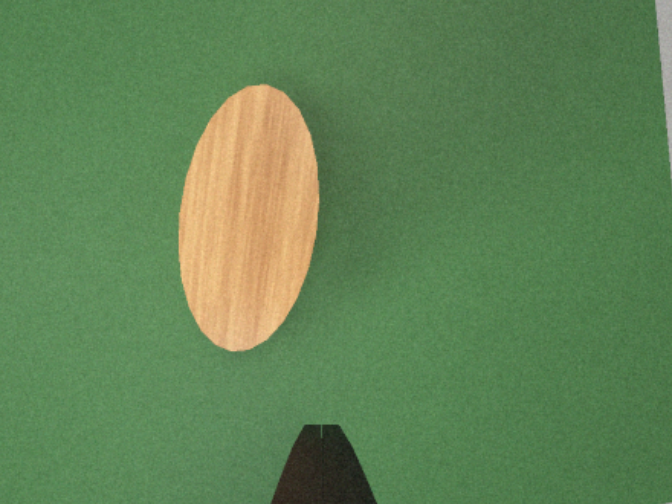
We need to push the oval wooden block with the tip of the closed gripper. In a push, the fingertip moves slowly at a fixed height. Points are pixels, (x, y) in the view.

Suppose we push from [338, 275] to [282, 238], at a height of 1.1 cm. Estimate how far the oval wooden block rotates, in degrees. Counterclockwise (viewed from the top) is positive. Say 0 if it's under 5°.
0

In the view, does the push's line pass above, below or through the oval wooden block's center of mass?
Through it

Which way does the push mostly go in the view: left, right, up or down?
left
